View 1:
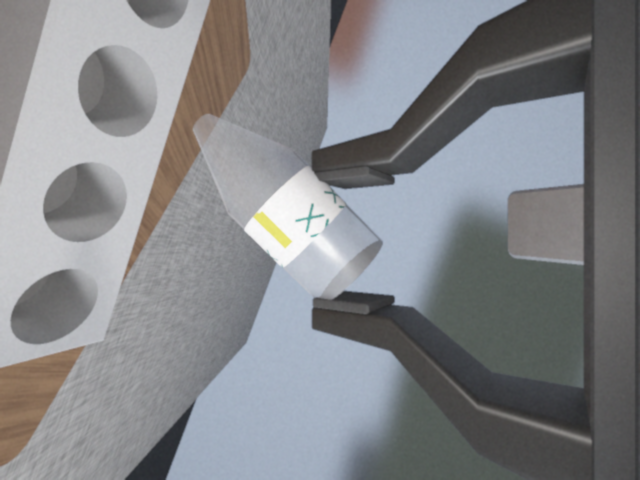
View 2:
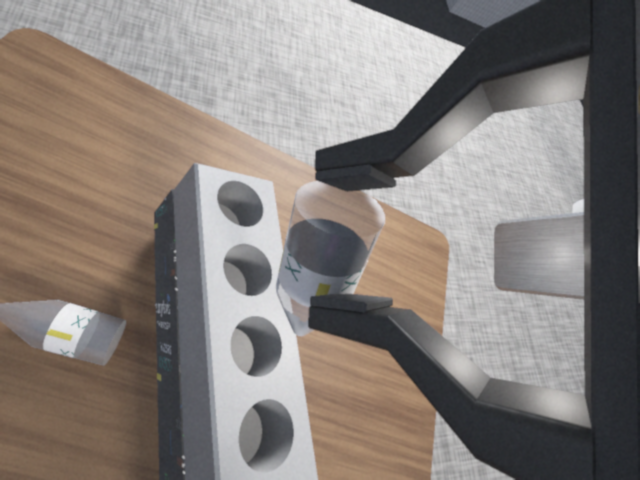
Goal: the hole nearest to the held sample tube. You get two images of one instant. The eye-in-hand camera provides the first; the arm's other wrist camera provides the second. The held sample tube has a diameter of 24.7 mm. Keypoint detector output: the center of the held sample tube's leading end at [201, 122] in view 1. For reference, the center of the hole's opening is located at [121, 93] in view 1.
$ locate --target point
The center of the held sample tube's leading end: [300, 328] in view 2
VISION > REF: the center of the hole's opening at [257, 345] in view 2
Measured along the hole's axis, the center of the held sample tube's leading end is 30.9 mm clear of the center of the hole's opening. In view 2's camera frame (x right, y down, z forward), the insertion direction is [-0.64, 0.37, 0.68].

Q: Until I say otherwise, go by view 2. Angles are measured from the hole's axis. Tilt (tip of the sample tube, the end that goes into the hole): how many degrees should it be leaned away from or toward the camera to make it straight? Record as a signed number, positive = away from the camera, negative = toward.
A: -16°
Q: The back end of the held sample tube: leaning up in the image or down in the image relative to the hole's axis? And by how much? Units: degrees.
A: Up, 28 degrees
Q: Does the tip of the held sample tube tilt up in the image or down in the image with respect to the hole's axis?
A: Down
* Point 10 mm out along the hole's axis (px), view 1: [146, 101]
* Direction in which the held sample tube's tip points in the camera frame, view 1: [-0.70, -0.71, -0.07]
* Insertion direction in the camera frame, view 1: [-0.88, -0.36, 0.32]
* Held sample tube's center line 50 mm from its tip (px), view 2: [334, 225]
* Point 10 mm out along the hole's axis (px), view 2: [270, 341]
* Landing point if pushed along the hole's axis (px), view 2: [257, 343]
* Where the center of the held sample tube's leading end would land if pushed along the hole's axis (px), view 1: [121, 96]
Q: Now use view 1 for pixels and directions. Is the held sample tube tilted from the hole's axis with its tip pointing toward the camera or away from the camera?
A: Toward
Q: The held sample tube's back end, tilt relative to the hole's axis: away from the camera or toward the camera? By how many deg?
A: Away, 17 degrees
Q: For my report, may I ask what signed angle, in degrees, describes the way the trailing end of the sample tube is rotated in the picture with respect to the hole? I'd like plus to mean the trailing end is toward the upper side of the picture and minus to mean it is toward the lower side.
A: -27°
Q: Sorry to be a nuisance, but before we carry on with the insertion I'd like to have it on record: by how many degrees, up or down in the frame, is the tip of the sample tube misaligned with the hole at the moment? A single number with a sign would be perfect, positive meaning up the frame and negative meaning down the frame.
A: +27°
